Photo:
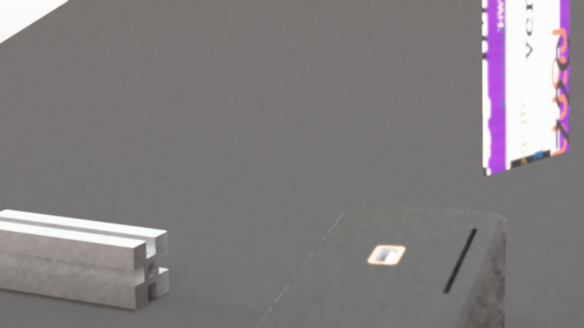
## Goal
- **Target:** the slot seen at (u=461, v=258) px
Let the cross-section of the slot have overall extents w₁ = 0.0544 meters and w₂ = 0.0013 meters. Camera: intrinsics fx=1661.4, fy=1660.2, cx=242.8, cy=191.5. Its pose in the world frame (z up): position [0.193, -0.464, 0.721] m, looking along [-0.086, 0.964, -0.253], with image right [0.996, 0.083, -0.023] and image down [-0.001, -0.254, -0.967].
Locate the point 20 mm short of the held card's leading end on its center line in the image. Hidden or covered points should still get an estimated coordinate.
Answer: (528, 76)

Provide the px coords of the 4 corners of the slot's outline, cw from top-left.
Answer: (472, 229), (477, 229), (448, 292), (443, 291)

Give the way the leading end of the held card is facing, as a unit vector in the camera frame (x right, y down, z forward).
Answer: [0.02, 0.99, 0.13]

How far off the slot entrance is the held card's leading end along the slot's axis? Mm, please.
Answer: 25.5 mm

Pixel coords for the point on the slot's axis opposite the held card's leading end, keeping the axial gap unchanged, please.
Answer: (462, 156)

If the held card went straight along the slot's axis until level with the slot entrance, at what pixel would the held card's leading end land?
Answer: (526, 267)

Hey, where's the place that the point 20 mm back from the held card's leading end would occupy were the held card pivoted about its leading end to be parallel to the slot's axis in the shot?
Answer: (530, 78)

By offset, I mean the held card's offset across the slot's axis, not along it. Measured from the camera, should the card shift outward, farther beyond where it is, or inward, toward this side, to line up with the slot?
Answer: Outward

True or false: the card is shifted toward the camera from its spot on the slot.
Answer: True

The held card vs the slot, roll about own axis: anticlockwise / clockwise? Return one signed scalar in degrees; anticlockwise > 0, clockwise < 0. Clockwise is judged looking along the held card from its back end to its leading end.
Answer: -15

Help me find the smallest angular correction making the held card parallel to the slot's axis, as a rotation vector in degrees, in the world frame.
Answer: [7, 1, 0]

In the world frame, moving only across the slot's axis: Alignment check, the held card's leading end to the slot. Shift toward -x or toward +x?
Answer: -x

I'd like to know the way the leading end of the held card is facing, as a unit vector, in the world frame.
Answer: [0.01, -0.13, -0.99]

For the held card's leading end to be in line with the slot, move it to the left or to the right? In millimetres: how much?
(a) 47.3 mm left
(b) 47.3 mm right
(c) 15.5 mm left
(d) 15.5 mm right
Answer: c

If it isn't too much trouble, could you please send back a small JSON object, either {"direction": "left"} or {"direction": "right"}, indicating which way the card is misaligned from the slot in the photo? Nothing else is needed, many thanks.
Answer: {"direction": "right"}

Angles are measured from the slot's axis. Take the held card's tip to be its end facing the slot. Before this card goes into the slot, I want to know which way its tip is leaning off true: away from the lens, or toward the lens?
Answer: Toward the lens

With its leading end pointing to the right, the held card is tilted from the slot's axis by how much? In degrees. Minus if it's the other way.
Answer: 1

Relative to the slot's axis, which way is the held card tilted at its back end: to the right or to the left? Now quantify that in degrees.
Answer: 1° left
